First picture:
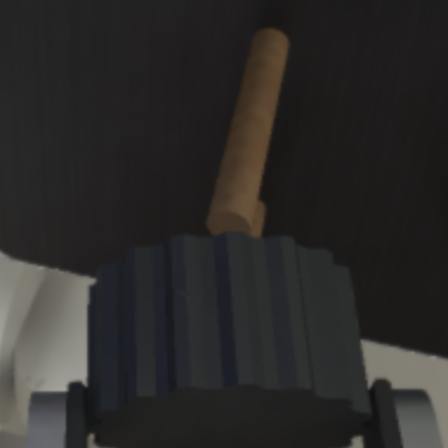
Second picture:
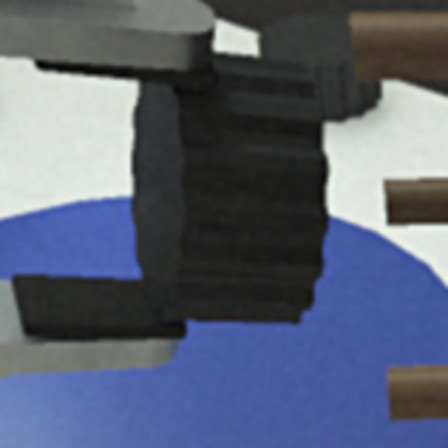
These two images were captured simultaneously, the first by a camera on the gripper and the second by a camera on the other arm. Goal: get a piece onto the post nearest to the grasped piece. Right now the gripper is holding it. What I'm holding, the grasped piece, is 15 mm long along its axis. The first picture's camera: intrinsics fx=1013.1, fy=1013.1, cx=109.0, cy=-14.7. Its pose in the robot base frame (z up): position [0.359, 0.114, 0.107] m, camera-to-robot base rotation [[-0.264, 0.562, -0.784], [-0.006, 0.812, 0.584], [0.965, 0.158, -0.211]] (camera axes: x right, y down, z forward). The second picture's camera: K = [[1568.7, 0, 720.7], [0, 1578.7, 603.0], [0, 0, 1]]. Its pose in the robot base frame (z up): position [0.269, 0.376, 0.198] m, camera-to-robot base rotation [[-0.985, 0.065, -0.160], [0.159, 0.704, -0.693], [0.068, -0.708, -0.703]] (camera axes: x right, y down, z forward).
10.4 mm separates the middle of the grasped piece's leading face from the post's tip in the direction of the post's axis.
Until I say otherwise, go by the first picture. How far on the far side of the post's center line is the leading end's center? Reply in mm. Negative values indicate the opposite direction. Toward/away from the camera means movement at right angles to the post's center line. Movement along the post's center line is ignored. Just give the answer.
-1.2
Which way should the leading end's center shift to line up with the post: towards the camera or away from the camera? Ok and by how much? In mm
Away, 1.2 mm
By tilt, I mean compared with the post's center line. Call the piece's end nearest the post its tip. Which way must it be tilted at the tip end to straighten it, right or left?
right
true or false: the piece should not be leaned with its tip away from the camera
false
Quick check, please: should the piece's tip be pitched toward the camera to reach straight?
No
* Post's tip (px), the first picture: (228, 226)
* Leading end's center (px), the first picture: (218, 289)
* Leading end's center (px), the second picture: (292, 194)
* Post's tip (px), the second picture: (384, 202)
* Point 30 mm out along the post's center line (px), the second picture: (115, 209)
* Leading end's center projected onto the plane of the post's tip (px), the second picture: (384, 192)
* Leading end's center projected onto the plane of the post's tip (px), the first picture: (234, 220)
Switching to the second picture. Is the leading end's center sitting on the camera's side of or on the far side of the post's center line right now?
Far side
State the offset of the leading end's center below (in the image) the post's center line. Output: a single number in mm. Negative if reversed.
-1.1
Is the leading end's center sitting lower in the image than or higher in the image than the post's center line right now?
Higher
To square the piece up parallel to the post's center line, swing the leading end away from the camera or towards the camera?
Towards
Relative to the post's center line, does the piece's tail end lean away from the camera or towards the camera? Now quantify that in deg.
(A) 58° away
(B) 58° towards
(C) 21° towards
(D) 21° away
C
